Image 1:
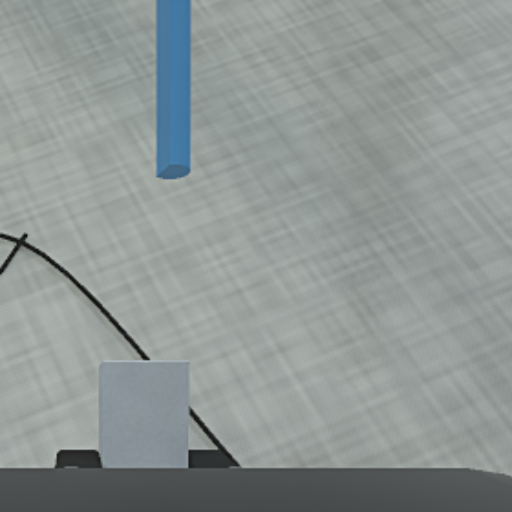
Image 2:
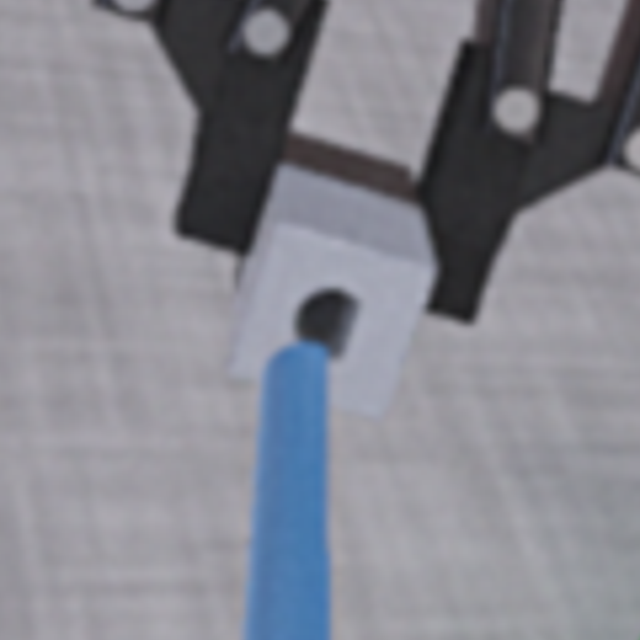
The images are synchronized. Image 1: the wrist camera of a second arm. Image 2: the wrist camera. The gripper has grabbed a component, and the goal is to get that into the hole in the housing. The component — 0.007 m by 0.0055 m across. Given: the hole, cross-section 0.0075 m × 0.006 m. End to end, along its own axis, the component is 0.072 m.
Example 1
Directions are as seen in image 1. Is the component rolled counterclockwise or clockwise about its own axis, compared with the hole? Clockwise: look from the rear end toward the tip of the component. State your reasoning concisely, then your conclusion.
Across its tip, its midline runs from (159, 170) to (184, 173)
Matched to the hole, that would run from (157, 172) to (186, 172)
So it's rolled about 18° counterclockwise
Final answer: Counterclockwise
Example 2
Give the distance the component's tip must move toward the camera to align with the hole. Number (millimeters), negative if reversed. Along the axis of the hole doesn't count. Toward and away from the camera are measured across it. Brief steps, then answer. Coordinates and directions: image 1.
Image 1: tip at (172, 172), hole at (141, 362)
Image 2: tip at (303, 382), hole at (331, 324)
Let g be the gap along the axis, d the offset away from image 1's camera, and s the offset to the right in image 1
s ≈ 5.7 mm
In image 1 it looks 36.2 mm out along the axis: 1.0 g - 0.04 d = 36.2
In image 2 it looks 4.5 mm out along the axis: 0.31 g + 0.83 d - 0.46 s = 4.5
Solving: g = 36.0 mm, d = -4.9 mm
Final answer: -4.9
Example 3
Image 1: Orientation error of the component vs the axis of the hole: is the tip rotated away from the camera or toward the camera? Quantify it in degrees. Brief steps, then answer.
Tip at (172, 172)
20 mm back along its center line: (172, 66)
If it were straight, that would be at (173, 63)
The difference has a component of 2.9 px away from the camera
At about 2.77 px/mm, that's 2.9 / 2.77 = 1.0 mm
Its rear end leans asin(1.0 / 20) = 3° that way, so its tip points toward the camera
Final answer: 3° toward
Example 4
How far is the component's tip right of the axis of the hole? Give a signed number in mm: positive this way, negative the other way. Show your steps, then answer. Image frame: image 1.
Tip at (172, 172), hole at (141, 362)
Gap along the axis ≈ 36.0 mm
Pushed straight in, it lands at (169, 360)
Its miss has a component of 28.6 px right
Scale that way ≈ 5.01 px/mm
Offset = 28.6 / 5.01 = 5.7 mm
Final answer: 5.7
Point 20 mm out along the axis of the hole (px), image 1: (142, 263)
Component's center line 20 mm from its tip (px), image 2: (301, 491)
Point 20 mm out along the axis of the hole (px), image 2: (335, 394)
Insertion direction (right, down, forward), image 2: [-0.01, -0.13, 0.99]
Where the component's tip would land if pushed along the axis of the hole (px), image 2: (300, 257)
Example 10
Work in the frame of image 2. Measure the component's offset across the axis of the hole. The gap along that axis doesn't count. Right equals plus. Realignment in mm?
2.7 mm
